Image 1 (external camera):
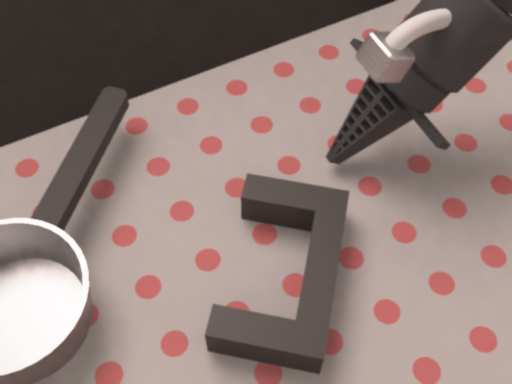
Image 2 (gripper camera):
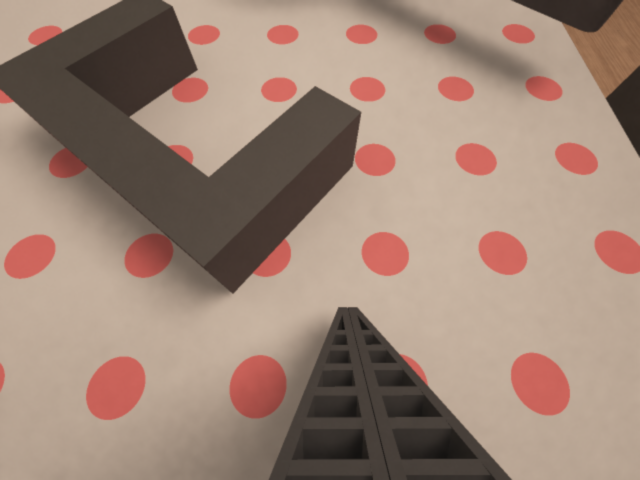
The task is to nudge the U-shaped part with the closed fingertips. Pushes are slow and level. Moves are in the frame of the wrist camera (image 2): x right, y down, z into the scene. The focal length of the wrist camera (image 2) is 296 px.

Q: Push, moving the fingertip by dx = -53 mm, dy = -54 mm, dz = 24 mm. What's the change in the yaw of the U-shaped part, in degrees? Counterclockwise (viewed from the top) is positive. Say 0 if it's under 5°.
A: 0
